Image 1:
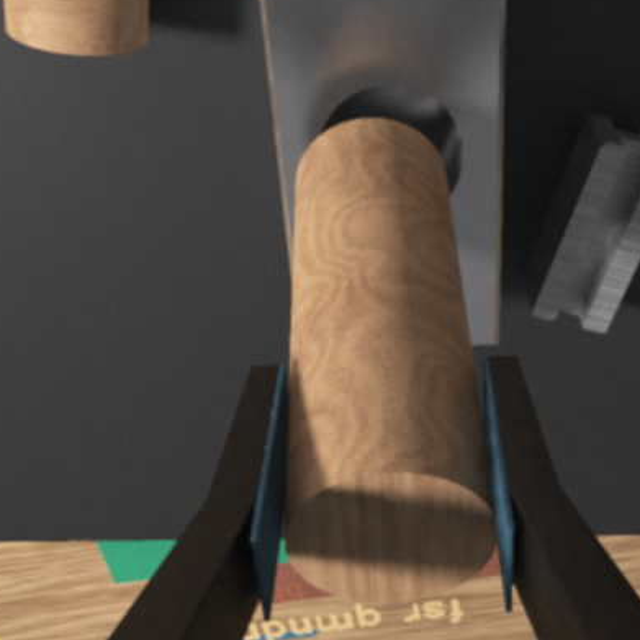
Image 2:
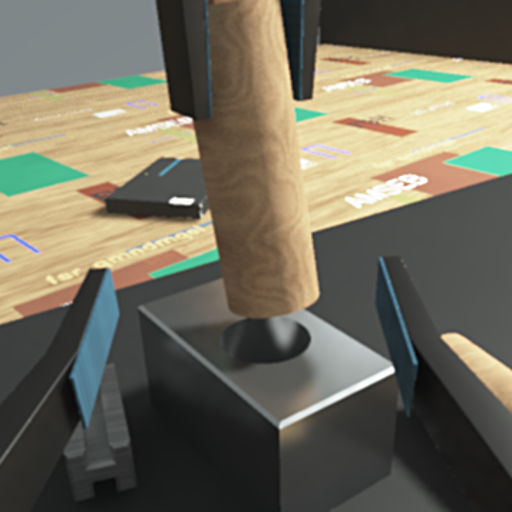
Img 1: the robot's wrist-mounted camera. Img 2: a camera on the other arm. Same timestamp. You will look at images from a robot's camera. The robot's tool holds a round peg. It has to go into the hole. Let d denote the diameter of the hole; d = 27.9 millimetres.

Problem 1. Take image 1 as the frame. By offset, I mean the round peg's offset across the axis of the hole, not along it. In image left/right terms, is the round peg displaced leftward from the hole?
Yes

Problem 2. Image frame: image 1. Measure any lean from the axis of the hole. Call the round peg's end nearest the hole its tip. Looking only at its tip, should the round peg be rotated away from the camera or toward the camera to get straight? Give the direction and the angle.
Away from the camera, 10°

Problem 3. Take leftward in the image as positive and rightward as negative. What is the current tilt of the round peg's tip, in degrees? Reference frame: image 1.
3°
